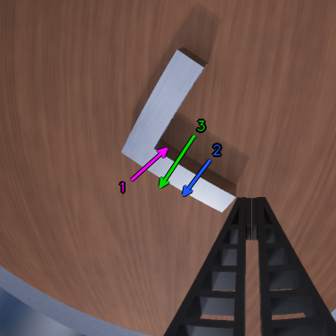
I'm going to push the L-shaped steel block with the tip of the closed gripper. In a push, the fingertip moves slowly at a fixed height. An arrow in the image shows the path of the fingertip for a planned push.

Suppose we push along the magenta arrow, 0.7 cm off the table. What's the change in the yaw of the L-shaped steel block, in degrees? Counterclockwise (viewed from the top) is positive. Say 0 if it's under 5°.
0
